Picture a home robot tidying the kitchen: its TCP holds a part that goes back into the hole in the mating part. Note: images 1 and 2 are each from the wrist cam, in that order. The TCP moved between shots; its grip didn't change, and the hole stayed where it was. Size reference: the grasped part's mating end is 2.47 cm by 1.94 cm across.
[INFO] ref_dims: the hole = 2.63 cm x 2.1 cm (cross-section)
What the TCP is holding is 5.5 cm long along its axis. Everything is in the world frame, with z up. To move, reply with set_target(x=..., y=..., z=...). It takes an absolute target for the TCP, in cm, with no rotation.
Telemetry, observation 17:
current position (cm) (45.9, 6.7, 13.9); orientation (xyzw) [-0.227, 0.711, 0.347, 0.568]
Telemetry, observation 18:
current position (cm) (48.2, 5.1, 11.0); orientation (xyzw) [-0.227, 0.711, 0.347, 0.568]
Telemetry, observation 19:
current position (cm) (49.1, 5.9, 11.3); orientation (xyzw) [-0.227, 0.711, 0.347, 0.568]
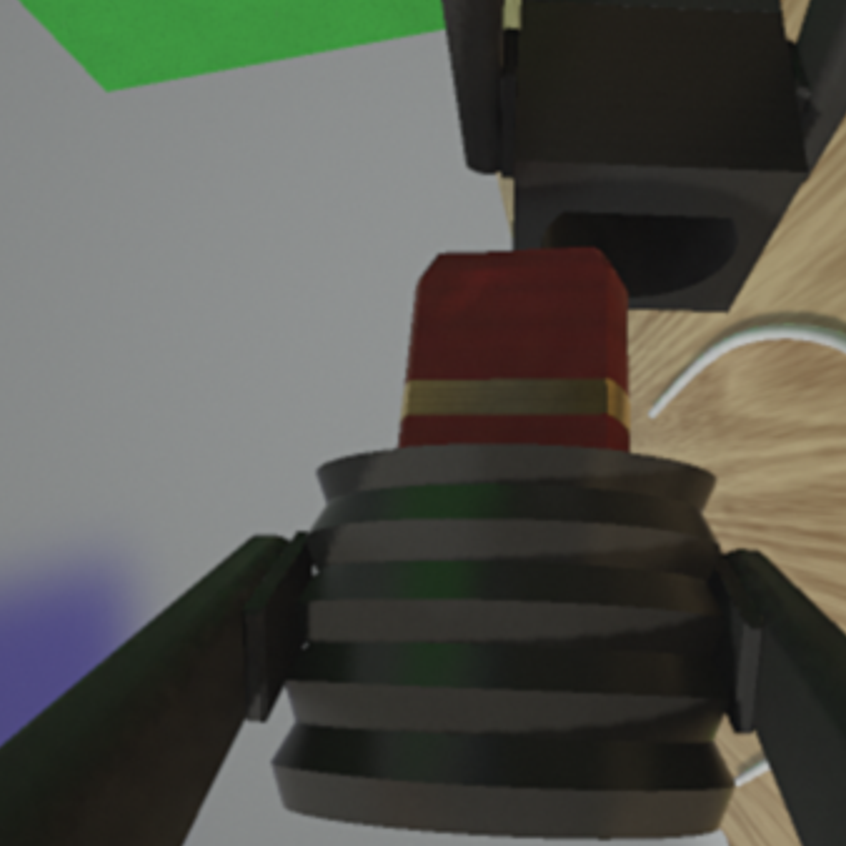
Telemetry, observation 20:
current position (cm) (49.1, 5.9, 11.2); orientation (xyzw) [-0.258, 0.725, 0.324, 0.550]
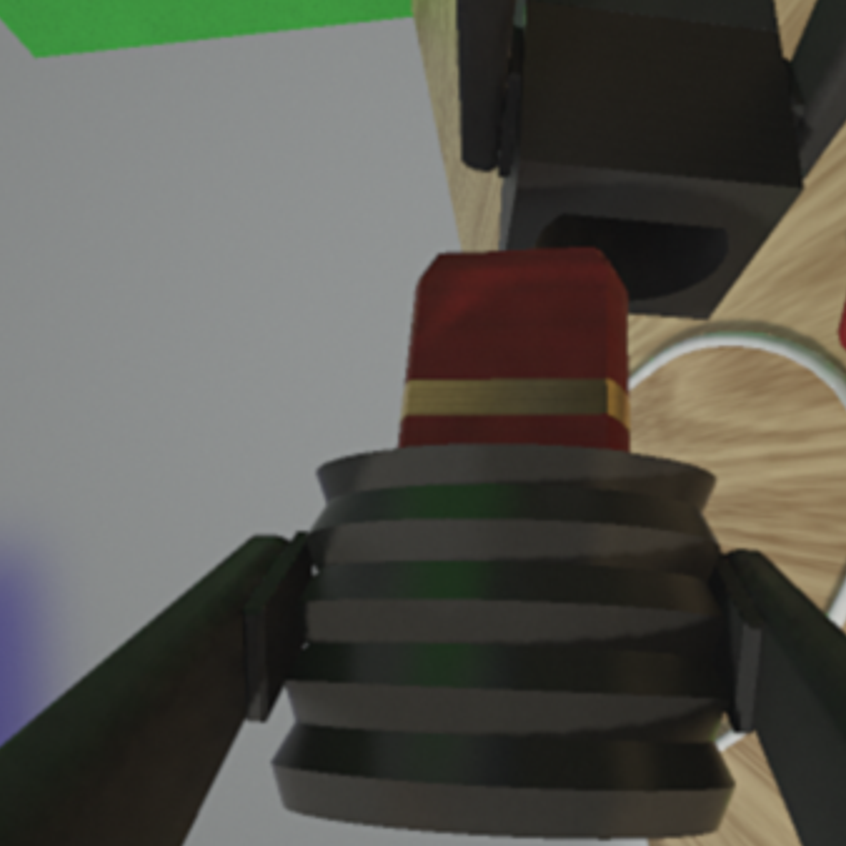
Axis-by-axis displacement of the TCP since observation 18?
(0.9, 0.8, 0.2)
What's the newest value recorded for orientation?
[-0.258, 0.725, 0.324, 0.550]
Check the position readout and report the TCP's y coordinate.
5.9
